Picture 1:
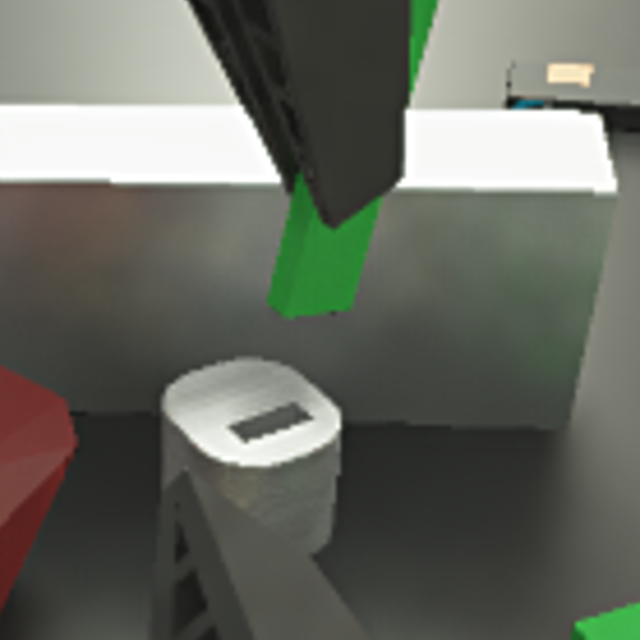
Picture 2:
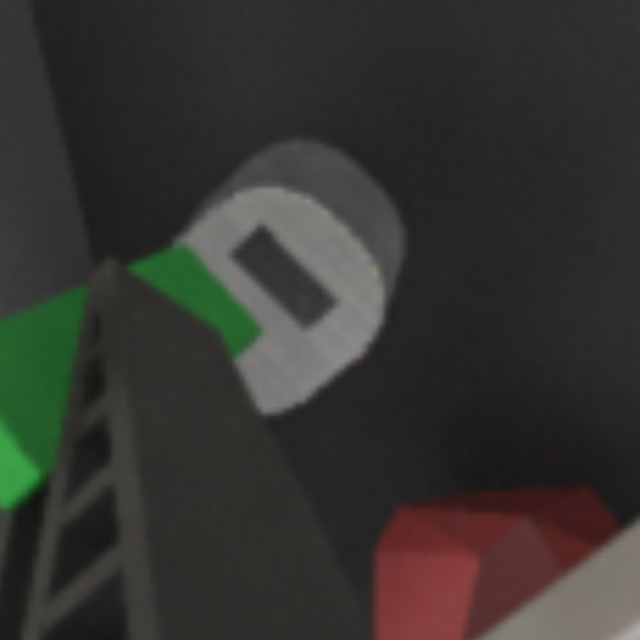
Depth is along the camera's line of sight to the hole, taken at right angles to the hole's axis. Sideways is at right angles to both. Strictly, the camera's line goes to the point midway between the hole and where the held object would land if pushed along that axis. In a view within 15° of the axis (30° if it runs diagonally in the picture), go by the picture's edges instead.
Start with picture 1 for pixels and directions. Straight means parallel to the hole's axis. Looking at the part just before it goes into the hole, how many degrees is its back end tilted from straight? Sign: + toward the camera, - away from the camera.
-6°
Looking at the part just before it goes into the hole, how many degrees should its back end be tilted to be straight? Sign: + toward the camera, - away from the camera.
+6°
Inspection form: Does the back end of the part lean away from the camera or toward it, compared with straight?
The back end leans 6° away from the camera.
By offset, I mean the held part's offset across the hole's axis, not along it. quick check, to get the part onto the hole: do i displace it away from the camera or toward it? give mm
toward the camera, 4.0 mm
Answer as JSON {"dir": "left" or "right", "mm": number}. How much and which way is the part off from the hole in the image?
{"dir": "right", "mm": 5.6}
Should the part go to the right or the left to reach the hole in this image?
The left
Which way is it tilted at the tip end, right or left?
left
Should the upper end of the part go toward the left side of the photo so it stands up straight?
Yes
